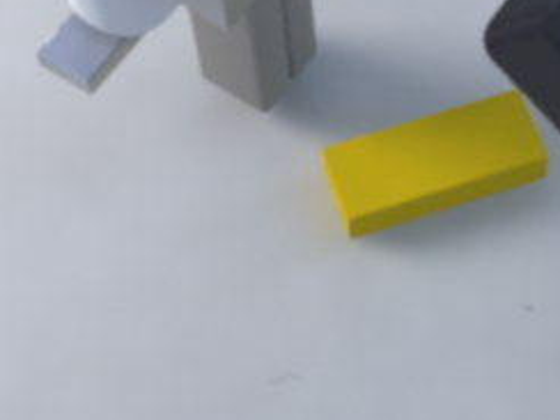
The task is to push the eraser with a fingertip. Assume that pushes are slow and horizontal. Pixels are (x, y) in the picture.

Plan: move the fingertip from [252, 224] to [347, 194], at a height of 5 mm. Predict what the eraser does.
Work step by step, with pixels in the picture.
In the picture, it goes mostly right.
The center of mass is at [435, 163].
The push's line passes through the center of mass.
Pushing right, through the center of mass, slides it with almost no turn.
Answer: It slides along with almost no turn.
